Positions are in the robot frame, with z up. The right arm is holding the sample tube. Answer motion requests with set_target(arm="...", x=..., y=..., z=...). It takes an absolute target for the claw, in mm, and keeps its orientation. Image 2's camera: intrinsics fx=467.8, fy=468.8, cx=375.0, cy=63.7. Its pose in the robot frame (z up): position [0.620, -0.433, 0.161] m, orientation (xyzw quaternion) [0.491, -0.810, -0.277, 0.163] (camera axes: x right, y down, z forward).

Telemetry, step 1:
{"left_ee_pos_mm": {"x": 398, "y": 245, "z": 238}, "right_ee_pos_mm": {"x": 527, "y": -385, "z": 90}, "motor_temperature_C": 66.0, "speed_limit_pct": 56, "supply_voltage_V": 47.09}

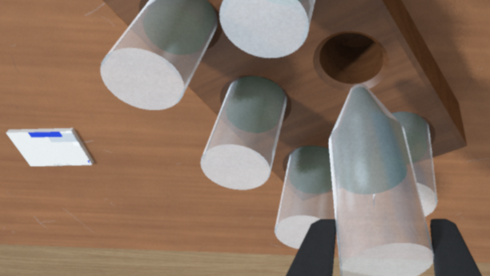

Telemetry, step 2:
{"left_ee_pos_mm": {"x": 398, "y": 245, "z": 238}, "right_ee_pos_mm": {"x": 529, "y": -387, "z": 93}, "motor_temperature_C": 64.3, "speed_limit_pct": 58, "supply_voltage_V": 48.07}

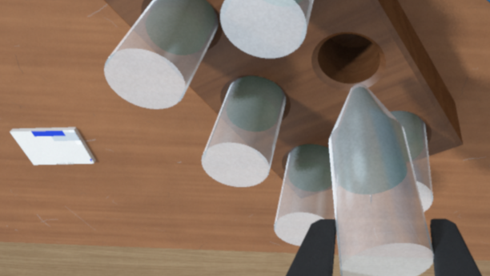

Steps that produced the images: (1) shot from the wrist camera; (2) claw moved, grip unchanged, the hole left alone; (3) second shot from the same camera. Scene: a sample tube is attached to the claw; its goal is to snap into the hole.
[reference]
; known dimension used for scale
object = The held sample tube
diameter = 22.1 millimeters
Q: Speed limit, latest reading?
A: 58%
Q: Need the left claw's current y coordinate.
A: 245
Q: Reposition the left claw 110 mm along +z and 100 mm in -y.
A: set_target(arm="left", x=398, y=145, z=348)
